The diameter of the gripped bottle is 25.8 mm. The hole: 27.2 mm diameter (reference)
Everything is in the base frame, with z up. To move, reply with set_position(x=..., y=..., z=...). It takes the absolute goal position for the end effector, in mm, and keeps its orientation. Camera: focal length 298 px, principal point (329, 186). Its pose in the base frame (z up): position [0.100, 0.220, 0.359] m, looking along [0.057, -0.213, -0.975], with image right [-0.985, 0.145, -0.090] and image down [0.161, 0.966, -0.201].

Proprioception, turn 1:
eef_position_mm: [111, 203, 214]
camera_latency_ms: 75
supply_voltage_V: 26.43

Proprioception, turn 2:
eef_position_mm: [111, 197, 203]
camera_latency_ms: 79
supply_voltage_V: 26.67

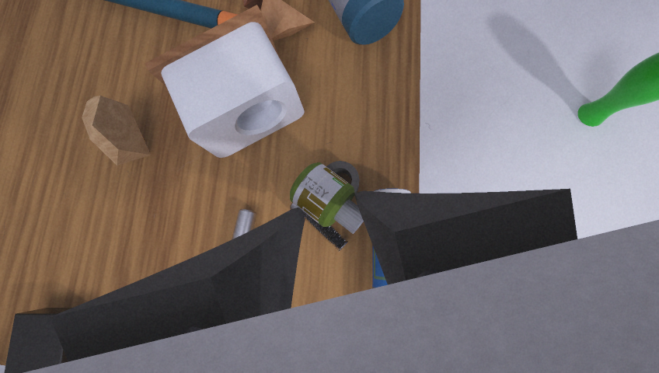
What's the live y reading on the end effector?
197 mm

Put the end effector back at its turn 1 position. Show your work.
Now at [111, 197, 203]
Move by [0, 6, 11]
x: 111 + 0 = 111
y: 197 + 6 = 203
z: 203 + 11 = 214
So: set_position(x=111, y=203, z=214)

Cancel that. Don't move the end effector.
set_position(x=111, y=197, z=203)
